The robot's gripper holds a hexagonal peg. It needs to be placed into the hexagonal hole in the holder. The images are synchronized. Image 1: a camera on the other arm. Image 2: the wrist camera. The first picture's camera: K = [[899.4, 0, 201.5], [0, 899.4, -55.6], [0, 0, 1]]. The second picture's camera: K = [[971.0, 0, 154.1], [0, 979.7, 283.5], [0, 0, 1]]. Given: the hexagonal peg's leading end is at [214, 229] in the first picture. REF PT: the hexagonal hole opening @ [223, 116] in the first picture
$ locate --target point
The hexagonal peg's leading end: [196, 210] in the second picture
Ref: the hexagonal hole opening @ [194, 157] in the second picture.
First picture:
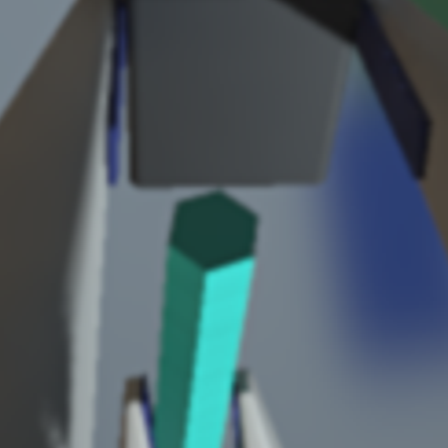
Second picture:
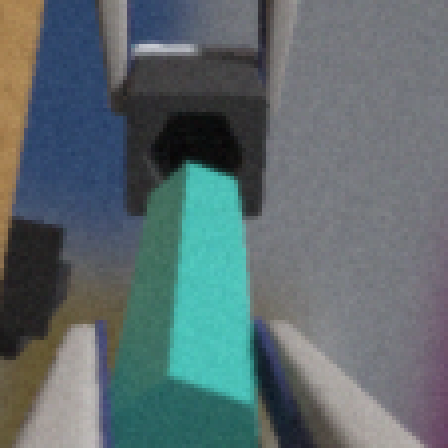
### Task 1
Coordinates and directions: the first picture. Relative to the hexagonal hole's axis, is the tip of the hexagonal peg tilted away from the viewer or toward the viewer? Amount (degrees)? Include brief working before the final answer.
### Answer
Tip at [214, 229]
50 mm back along its center line: [194, 385]
If it were straight, that would be at [202, 375]
The difference has a component of 10.3 px toward the viewer
At about 5.23 px/mm, that's 10.3 / 5.23 = 2.0 mm
Its rear end leans asin(2.0 / 50) = 2° that way, so its tip points away from the viewer
Answer: 2 degrees away
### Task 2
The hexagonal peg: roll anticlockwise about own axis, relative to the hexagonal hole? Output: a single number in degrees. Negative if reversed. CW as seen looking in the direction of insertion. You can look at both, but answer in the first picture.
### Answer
-19
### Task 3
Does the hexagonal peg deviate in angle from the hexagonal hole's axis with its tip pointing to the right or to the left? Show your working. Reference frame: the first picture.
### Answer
Tip at [214, 229]
50 mm back along its center line: [194, 385]
If it were straight, that would be at [202, 375]
The difference has a component of 7.8 px to the left
At about 5.19 px/mm, that's 7.8 / 5.19 = 1.5 mm
Its rear end leans asin(1.5 / 50) = 2° that way, so its tip points to the right
Answer: right
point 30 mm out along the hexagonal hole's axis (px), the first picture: [214, 237]
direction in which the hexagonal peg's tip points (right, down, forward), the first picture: [0.07, -0.79, -0.61]
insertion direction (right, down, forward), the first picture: [0.04, -0.77, -0.64]
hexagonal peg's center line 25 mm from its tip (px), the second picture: [193, 268]
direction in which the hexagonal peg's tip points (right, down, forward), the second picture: [0.06, -0.38, 0.92]
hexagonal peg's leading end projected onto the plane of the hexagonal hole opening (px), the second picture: [194, 157]
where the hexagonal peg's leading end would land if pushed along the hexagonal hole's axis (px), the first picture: [222, 115]
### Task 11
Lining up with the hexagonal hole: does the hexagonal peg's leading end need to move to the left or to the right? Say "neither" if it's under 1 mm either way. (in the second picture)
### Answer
neither
